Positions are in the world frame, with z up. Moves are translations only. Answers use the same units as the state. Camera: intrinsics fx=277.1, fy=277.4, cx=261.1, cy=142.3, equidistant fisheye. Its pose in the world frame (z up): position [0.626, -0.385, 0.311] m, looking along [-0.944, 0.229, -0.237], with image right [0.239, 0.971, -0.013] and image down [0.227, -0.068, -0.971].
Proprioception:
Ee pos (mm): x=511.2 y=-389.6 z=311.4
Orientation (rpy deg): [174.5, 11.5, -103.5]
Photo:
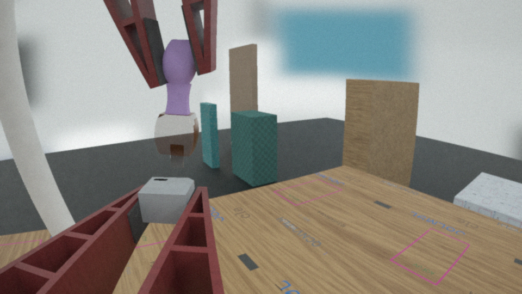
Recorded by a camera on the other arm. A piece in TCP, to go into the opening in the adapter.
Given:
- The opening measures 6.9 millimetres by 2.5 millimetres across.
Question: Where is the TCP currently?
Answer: x=511.2 y=-389.6 z=311.4
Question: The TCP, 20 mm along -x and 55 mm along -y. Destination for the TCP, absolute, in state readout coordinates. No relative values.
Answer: x=491.2 y=-444.6 z=311.4
